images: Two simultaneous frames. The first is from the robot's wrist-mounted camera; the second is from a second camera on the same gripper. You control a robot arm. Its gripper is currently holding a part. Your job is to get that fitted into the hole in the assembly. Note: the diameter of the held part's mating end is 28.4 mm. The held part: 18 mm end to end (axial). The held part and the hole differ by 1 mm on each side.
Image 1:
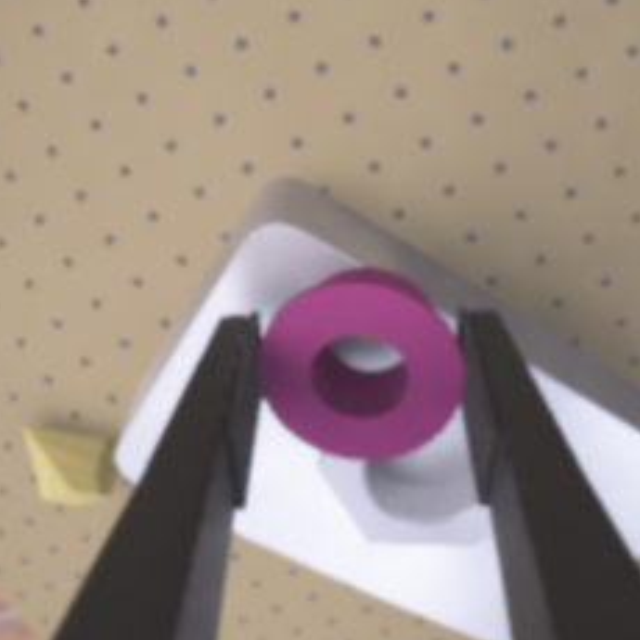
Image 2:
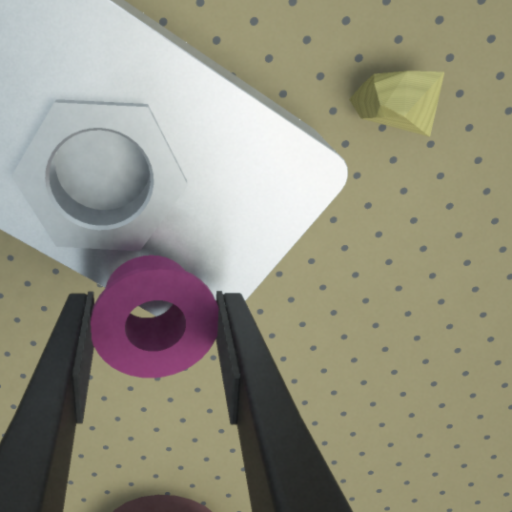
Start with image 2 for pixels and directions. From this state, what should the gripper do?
Swing the part's tail end 7° left, pivoting on its leading end. Move the part 18.4 mm left and 36.3 mm toward the camera. Then slide it straight in.
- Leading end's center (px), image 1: (369, 331)
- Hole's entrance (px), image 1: (432, 473)
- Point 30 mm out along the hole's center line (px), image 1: (443, 566)
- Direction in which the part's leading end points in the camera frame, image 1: [0.14, -0.49, 0.86]
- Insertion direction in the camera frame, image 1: [0.02, -0.50, 0.87]
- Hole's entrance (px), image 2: (99, 180)
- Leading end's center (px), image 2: (148, 294)
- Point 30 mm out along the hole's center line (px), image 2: (89, 223)
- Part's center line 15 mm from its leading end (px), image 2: (154, 321)
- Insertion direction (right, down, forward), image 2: [0.04, -0.41, 0.91]
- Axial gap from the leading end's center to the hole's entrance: 1.9 mm
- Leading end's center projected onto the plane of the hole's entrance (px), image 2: (148, 290)
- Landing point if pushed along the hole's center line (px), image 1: (368, 326)
